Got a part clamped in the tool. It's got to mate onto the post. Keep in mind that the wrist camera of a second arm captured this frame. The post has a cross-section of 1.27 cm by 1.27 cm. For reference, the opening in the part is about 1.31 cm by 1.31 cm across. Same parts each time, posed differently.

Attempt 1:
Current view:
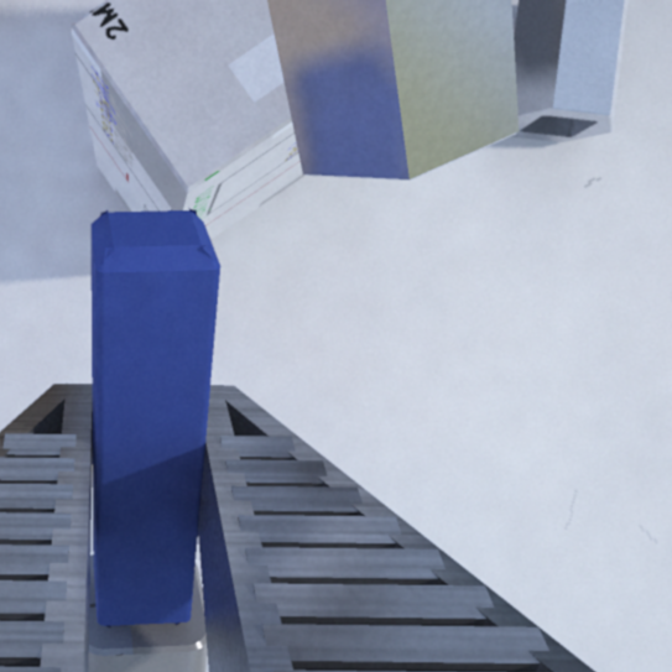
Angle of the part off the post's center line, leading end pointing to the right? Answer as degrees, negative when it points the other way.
17.5
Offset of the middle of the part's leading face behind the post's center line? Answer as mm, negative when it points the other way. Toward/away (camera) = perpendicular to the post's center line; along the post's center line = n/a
20
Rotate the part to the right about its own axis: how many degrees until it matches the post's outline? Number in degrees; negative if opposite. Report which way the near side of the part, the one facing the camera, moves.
-13.2
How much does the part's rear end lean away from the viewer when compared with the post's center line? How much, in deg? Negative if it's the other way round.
-4.9

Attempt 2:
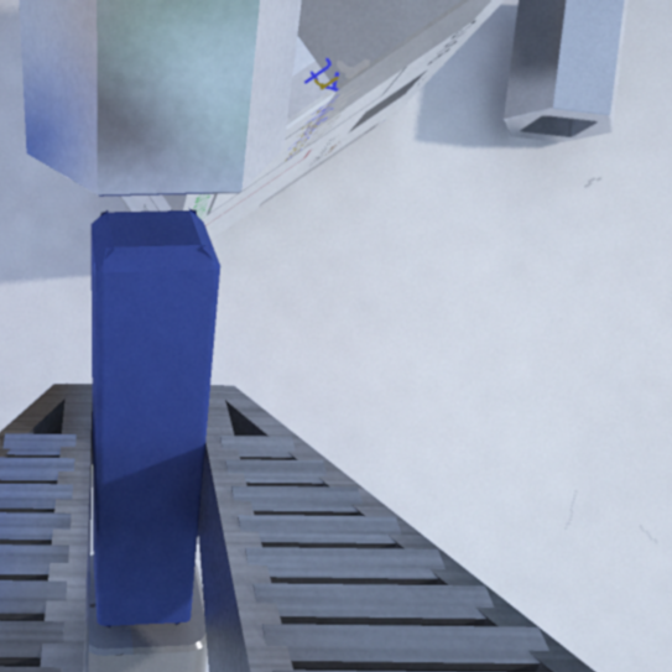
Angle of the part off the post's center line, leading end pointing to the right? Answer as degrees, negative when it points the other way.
0.0
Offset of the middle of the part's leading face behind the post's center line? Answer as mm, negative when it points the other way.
0
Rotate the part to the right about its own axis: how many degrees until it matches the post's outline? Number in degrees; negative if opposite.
0.0
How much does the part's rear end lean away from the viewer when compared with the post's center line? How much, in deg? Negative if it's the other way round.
0.0

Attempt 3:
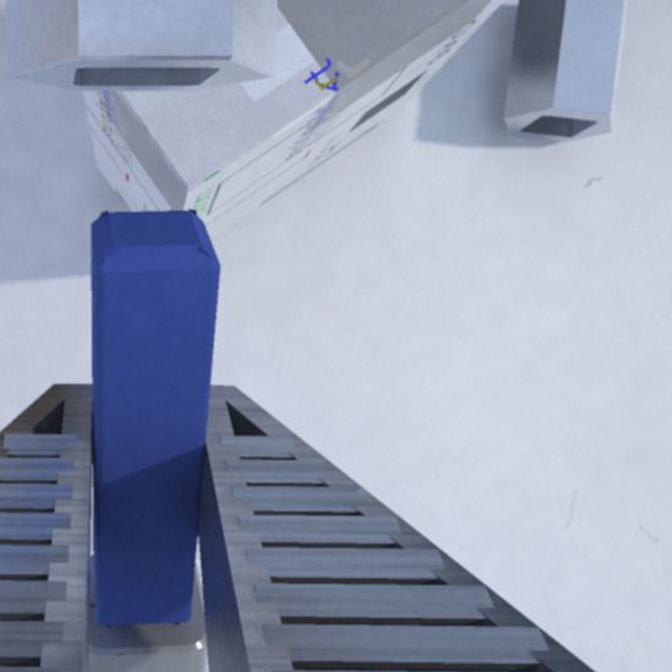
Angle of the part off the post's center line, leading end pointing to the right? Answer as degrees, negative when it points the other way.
1.4
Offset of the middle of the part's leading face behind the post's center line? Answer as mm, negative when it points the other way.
1
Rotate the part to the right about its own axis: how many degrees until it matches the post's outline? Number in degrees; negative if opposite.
0.0
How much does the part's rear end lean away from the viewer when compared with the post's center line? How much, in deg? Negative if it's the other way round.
21.7

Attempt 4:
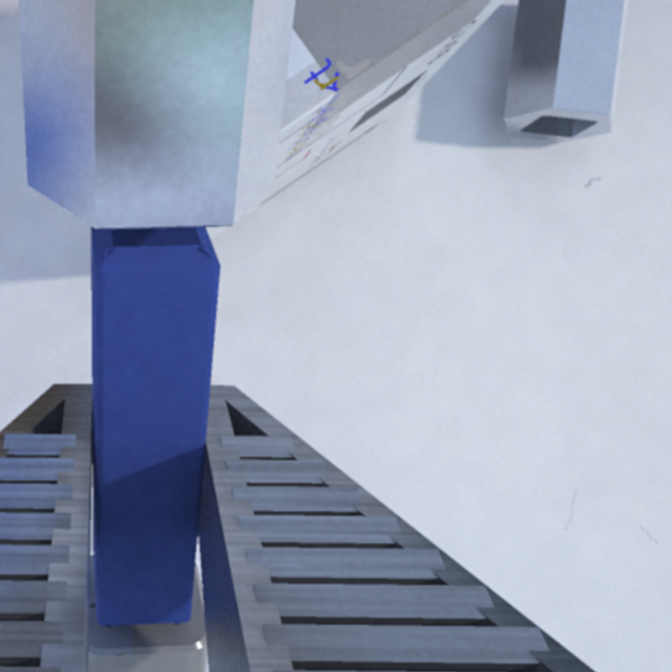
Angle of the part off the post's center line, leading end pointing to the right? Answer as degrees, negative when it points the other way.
0.0
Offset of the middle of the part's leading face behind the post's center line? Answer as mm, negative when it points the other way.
2
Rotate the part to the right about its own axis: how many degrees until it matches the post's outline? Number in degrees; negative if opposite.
0.0
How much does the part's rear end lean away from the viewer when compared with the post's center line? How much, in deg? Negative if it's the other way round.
0.0

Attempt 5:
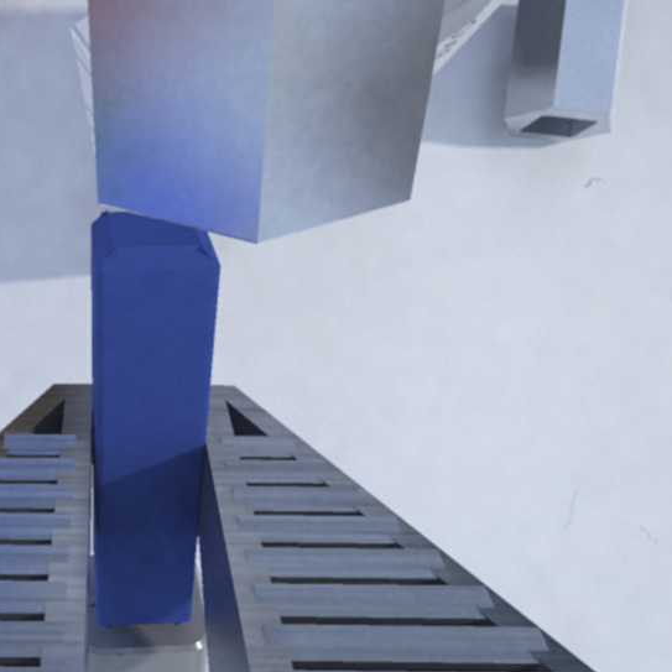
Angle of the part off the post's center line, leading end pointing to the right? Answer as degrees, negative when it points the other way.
2.3
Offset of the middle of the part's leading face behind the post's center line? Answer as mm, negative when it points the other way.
-17
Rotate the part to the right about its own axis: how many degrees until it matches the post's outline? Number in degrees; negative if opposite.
-22.2
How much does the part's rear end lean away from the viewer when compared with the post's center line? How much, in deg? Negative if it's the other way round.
-2.3

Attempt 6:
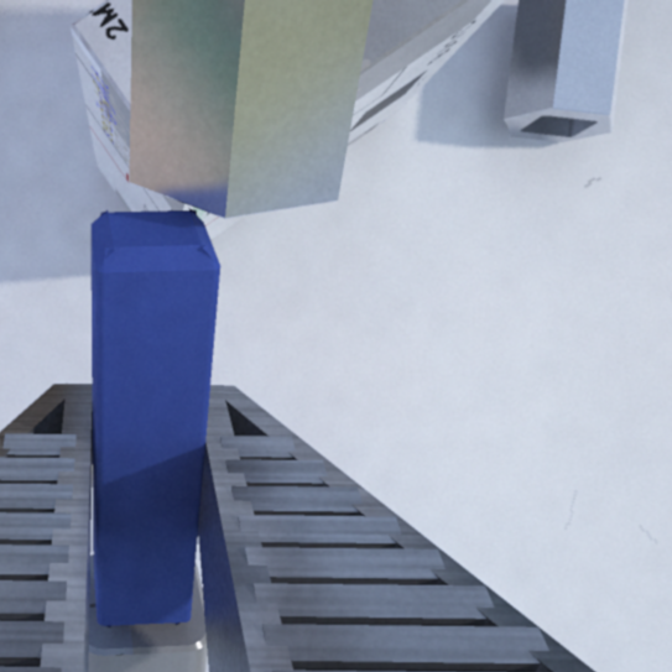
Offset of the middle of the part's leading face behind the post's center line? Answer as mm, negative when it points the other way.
12
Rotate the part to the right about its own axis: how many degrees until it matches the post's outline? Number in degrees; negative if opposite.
-14.4
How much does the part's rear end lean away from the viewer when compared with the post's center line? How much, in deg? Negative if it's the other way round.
-3.6

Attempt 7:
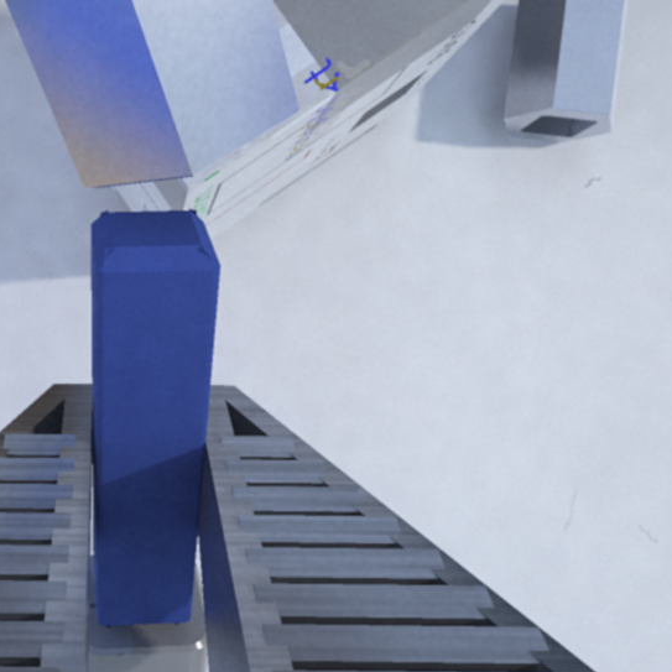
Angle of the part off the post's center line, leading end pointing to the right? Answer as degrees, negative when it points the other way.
21.2
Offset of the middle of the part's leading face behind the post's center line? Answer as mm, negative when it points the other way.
6
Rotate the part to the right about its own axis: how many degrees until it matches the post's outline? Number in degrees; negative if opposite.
-24.8
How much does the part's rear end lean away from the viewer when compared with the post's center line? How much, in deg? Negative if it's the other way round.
-2.2

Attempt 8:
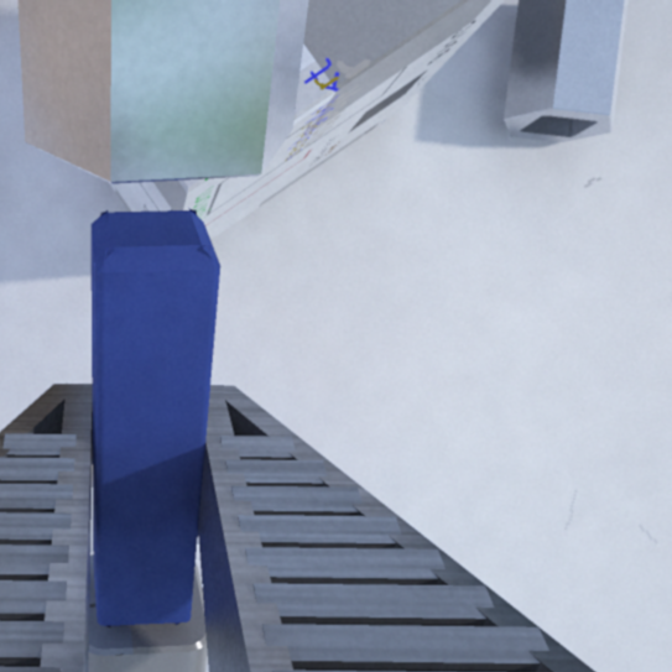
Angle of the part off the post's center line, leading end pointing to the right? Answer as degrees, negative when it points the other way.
0.1
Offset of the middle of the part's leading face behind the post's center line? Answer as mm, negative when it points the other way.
-3
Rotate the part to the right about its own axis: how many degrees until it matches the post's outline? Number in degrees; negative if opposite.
-4.4
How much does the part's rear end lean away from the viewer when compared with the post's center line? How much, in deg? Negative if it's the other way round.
0.0
